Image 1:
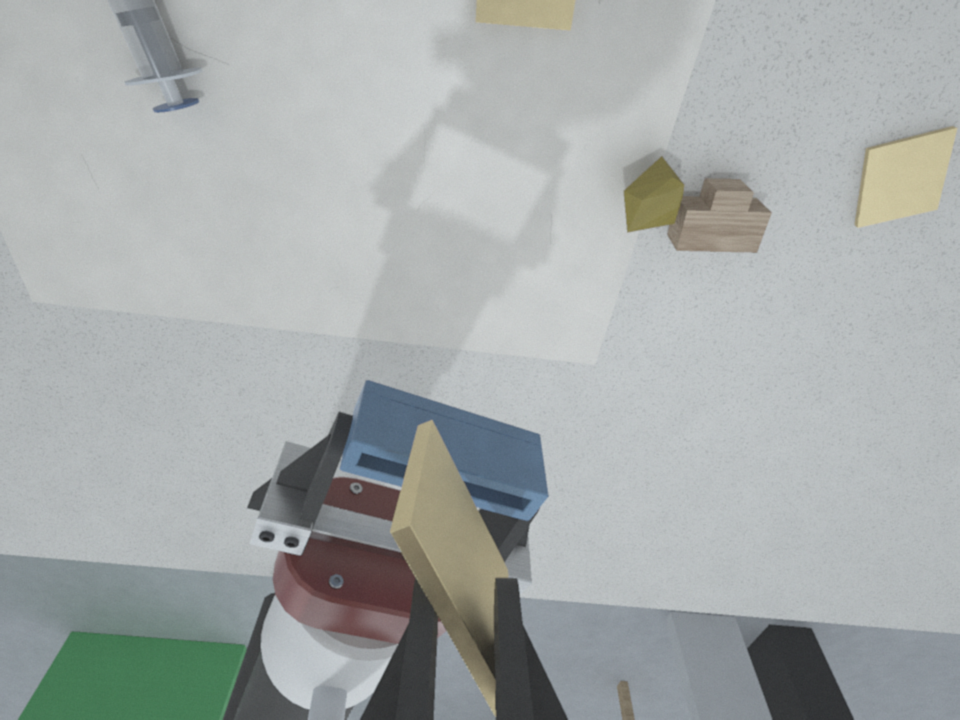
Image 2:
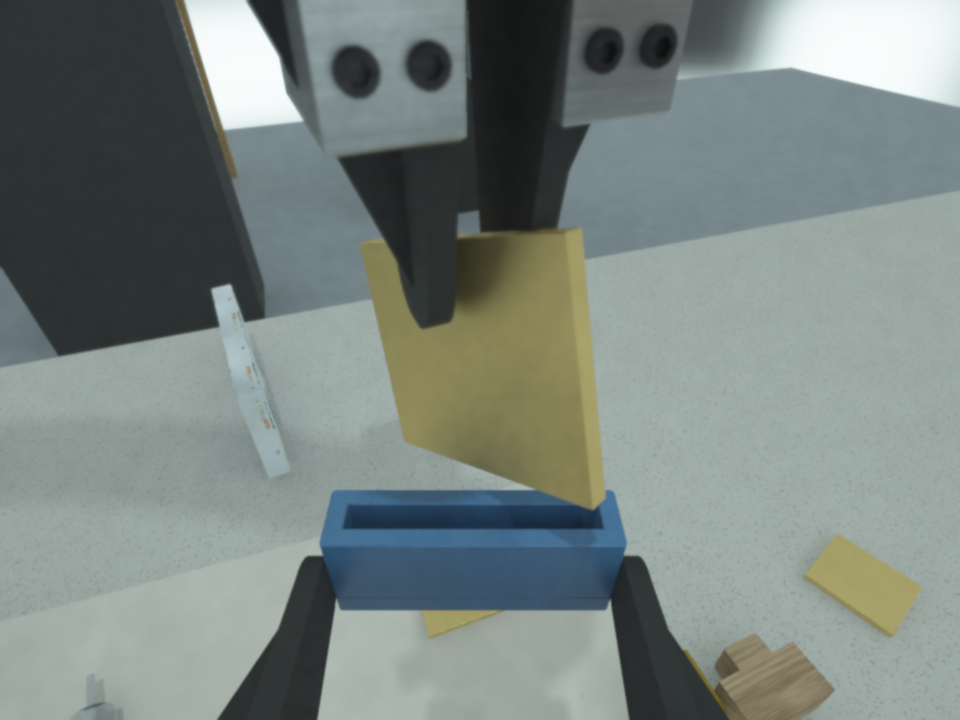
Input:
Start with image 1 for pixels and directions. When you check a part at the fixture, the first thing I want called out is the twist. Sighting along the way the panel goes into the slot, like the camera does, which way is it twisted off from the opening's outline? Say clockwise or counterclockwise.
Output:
clockwise

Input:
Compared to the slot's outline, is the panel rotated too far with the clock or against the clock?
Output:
with

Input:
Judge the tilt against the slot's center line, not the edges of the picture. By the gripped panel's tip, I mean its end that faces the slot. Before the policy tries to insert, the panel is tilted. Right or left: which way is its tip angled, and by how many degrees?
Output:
Right, 1.6 degrees

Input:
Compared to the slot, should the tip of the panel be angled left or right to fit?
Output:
Left.

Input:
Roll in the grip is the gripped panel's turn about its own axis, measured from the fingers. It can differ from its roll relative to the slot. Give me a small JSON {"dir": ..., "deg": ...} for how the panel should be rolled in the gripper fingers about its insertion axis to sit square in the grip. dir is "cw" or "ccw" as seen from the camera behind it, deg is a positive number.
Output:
{"dir": "cw", "deg": 24.7}

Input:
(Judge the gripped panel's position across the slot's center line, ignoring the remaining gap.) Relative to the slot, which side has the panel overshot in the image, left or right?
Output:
Right

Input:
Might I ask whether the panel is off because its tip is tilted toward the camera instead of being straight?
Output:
No

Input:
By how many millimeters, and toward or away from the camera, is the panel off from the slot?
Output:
4.0 mm toward the camera.
